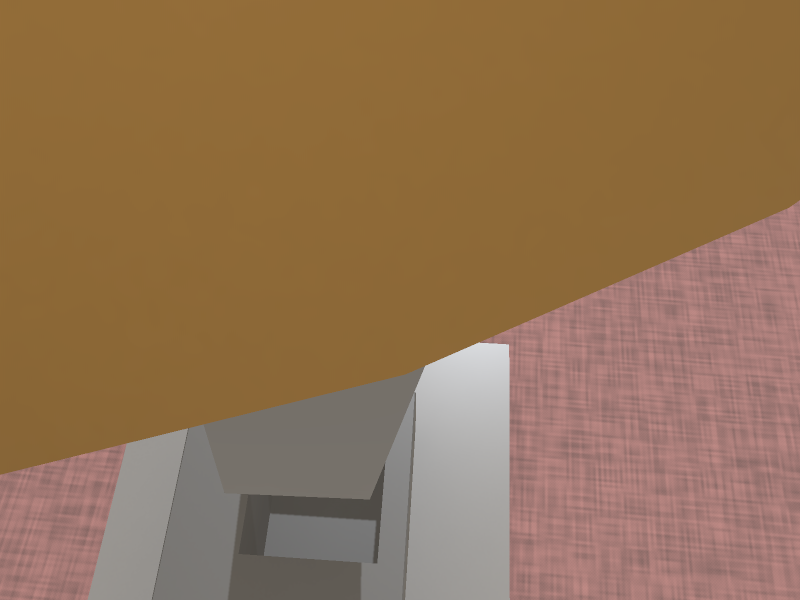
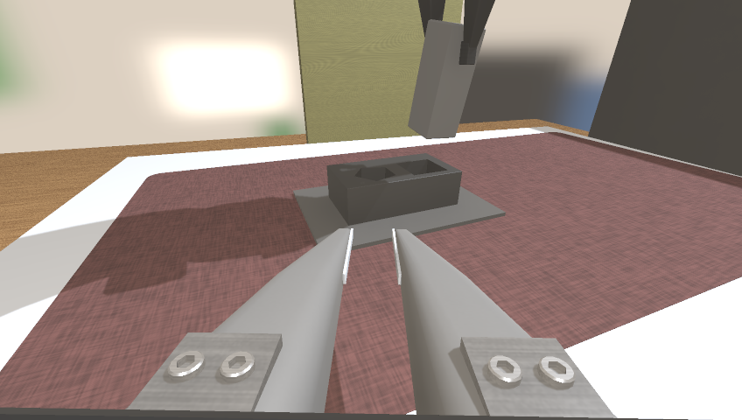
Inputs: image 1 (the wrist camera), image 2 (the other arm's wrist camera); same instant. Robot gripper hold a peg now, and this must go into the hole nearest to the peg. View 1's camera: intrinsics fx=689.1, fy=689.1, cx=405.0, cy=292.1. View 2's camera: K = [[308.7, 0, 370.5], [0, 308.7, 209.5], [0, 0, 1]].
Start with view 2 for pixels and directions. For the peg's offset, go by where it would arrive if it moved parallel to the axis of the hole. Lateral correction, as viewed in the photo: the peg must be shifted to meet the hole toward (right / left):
Left
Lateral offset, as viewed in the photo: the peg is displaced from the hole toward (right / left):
Right
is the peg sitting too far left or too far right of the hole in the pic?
too far right
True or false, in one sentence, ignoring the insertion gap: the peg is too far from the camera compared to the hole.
True, it is too far from the camera.
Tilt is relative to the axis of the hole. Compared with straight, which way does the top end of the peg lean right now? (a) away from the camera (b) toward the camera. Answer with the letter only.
b
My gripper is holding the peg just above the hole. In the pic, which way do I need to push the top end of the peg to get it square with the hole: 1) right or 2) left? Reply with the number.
2
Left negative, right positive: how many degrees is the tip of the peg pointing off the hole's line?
-8°
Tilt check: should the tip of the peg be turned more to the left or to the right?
right
